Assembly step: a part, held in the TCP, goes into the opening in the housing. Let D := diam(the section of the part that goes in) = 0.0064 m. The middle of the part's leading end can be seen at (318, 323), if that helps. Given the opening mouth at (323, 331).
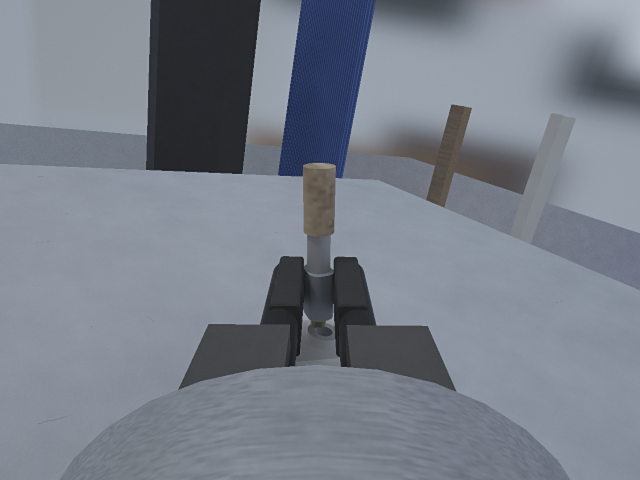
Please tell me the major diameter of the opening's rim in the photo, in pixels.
18 px
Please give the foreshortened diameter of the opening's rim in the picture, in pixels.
10 px
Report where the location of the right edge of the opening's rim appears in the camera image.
(332, 332)
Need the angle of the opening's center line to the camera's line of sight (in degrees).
59°
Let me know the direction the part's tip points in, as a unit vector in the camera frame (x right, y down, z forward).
[-0.01, 0.93, 0.36]
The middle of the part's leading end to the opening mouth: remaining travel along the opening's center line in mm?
1 mm
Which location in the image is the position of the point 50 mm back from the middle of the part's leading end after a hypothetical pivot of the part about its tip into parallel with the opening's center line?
(340, 207)
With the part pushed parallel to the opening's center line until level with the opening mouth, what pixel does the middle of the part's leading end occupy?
(317, 325)
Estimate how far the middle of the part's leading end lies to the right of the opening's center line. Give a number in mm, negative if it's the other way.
-3
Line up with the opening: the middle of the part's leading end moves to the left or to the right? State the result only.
Right
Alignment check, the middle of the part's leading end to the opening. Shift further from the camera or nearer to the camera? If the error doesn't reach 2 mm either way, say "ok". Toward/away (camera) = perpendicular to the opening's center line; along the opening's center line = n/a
Nearer
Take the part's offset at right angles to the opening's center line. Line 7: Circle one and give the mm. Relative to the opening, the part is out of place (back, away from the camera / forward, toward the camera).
Back, away from the camera, 4 mm
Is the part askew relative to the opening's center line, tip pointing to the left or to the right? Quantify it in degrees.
Right, 9°
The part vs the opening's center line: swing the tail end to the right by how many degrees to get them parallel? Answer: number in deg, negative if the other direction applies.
9
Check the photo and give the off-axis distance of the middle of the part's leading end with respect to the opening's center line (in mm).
5 mm
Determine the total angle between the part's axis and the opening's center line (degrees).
9°
